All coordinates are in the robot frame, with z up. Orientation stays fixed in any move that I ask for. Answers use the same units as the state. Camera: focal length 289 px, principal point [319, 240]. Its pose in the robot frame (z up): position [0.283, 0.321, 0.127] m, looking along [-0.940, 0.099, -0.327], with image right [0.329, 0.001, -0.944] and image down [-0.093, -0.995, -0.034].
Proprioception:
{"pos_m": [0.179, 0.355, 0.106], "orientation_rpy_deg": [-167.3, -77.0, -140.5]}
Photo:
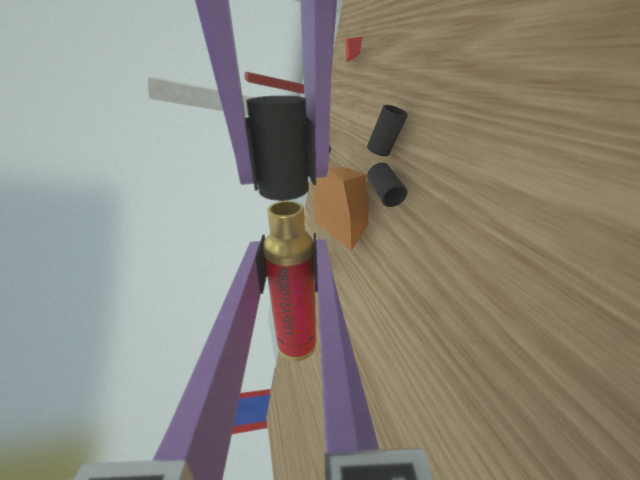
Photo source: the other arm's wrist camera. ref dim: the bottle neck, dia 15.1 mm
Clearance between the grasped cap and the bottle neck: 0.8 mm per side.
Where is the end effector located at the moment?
[0.179, 0.355, 0.106]

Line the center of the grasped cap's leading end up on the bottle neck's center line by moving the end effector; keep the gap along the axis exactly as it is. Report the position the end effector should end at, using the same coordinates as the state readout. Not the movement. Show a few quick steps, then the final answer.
Now at [0.179, 0.355, 0.106]
Move by [-0.002, 0.001, 0.000]
x: 0.179 - 0.002 = 0.177
y: 0.355 + 0.001 = 0.356
z: 0.106 + 0.000 = 0.106
Answer: [0.177, 0.356, 0.106]
